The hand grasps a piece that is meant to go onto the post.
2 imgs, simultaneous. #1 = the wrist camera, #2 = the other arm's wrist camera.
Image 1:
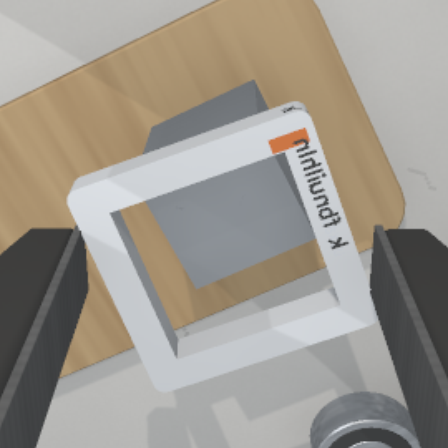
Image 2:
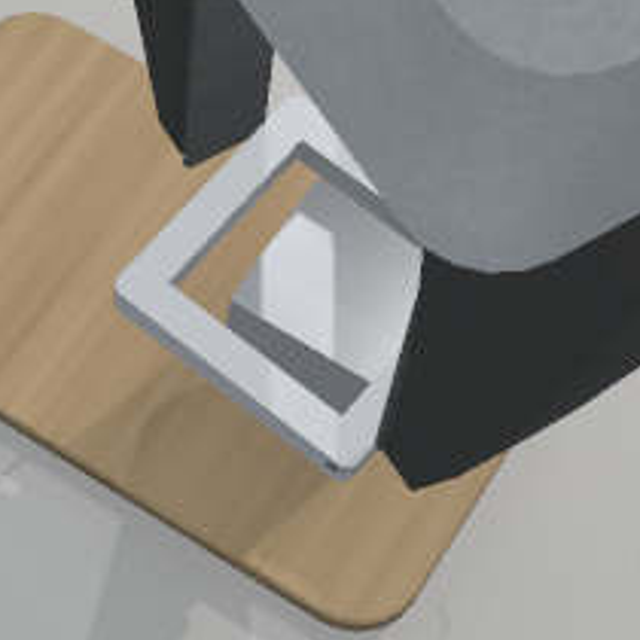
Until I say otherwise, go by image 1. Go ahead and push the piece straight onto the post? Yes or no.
No. Tilt the piece's back end 2° left, pivoting on its leading end. Turn it 6° counterclockwise, as seen from its back end. Shift the piece 4.7 mm toward the camera. Then slide it straight on.

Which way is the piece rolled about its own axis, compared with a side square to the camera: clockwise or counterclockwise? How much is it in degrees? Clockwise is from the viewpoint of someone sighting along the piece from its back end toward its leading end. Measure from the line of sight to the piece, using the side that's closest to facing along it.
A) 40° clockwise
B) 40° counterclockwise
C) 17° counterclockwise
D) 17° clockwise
C

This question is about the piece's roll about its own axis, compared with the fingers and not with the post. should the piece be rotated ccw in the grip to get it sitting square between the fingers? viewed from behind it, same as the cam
no

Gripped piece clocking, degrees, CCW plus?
+20°
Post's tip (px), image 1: [226, 210]
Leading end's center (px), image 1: [227, 243]
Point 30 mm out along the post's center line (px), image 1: [222, 339]
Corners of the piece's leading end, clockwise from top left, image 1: [69, 180], [302, 97], [374, 302], [160, 373]
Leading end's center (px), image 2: [315, 291]
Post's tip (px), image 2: [346, 278]
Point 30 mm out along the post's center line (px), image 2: [374, 153]
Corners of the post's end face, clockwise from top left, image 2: [317, 177], [462, 258], [377, 385], [229, 299]
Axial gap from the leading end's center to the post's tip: 1.6 mm
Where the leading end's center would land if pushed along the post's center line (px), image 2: [314, 297]
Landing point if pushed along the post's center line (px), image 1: [227, 238]

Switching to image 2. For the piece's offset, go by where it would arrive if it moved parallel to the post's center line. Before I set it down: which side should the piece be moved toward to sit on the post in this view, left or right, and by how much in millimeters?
Right, 3.3 millimeters
